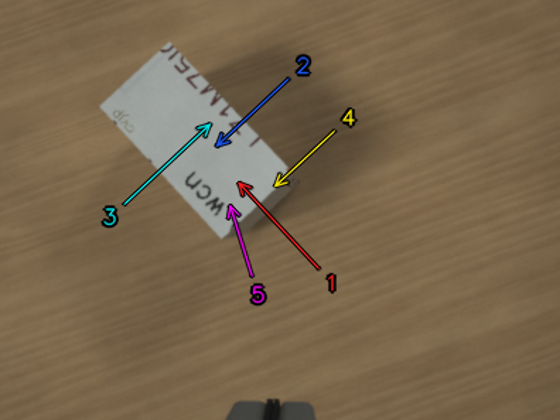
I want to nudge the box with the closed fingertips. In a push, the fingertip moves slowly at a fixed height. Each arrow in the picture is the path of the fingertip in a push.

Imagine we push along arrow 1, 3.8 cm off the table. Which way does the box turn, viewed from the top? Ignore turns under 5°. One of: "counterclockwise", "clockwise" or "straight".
straight
